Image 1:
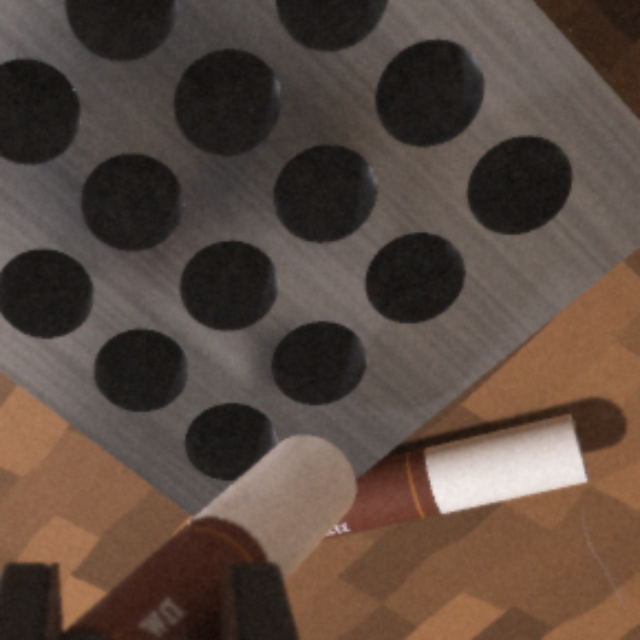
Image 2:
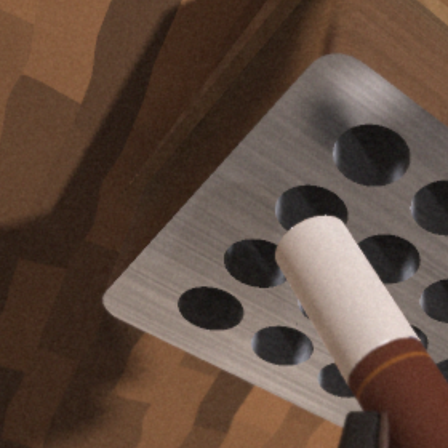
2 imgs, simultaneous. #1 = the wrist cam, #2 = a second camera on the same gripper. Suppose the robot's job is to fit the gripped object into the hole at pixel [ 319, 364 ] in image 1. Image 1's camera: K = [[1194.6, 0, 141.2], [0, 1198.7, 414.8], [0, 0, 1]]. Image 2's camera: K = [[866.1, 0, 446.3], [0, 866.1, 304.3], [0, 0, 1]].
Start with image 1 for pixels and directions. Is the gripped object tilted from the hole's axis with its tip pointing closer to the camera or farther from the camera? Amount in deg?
17 degrees farther
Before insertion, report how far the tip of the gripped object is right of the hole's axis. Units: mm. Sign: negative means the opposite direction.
-3.7
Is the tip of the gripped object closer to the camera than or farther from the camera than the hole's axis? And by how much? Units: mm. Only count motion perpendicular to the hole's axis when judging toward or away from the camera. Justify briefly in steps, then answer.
Image 1: tip at (312, 478), hole at (319, 364)
Image 2: tip at (309, 242), hole at (311, 213)
Let g be the gap along the axis, d the offset away from image 1's camera, and s the offset to the right in image 1
s ≈ -3.7 mm
In image 1 it looks 11.9 mm out along the axis: 0.5 g + 0.86 d + 0.02 s = 11.9
In image 2 it looks 3.9 mm out along the axis: 0.67 g - 0.65 d + 0.36 s = 3.9
Solving: g = 13.6 mm, d = 6.0 mm
Answer: 6.0 mm farther
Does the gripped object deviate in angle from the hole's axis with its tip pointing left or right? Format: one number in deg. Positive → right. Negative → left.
+26
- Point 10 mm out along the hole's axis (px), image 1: (330, 408)
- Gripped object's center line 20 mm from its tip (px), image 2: (377, 351)
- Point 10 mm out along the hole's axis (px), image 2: (304, 258)
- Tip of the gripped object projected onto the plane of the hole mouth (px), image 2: (319, 179)
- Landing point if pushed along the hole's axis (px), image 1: (298, 413)
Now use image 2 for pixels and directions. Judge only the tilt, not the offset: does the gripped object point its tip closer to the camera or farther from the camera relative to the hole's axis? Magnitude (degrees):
1 degree closer
